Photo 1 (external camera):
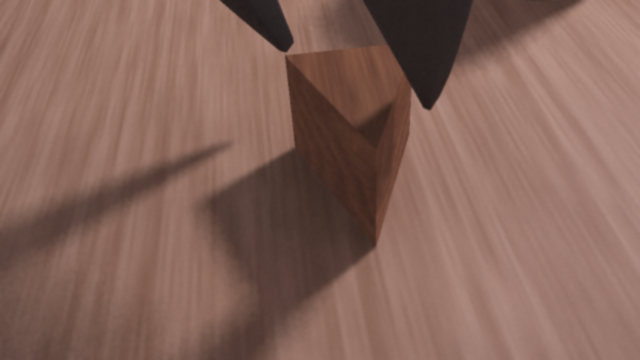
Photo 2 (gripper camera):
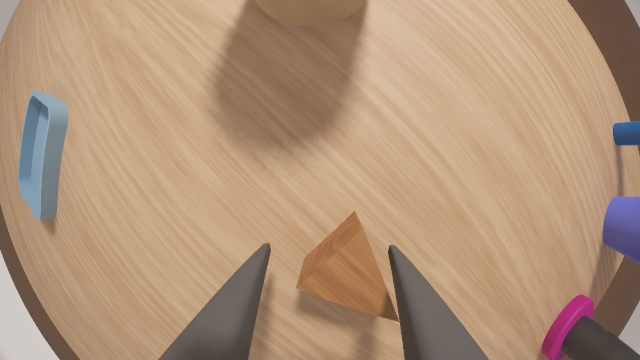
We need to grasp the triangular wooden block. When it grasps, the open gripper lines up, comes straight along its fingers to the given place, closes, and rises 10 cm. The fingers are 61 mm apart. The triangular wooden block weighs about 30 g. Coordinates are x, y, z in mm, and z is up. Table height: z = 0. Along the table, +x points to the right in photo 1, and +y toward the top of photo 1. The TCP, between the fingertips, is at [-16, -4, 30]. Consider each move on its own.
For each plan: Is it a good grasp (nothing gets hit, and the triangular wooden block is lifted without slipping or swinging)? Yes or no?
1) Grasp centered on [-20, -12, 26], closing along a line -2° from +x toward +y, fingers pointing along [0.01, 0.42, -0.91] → Yes
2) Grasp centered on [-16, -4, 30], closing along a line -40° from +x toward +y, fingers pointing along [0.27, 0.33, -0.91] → No
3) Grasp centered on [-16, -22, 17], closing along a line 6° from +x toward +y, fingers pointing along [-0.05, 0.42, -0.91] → Yes
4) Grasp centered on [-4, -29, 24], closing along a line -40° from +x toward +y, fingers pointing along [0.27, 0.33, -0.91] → No
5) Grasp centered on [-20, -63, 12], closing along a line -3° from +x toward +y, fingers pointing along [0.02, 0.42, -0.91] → No
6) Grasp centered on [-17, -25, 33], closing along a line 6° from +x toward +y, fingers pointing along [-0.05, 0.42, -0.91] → Yes
